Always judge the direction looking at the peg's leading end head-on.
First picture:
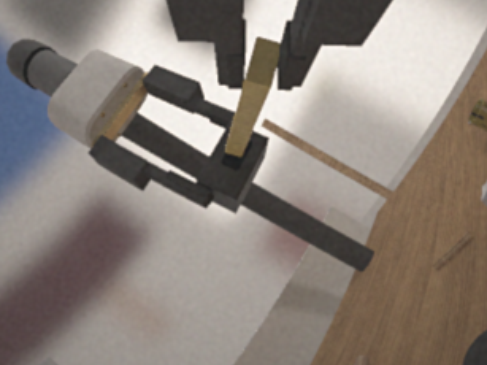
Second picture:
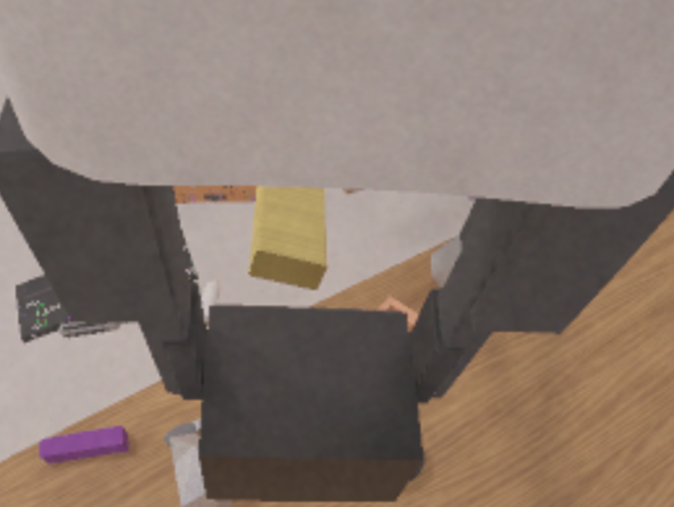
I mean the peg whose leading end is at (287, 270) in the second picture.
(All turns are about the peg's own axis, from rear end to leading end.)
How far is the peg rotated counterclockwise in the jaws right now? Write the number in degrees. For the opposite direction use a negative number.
12.8
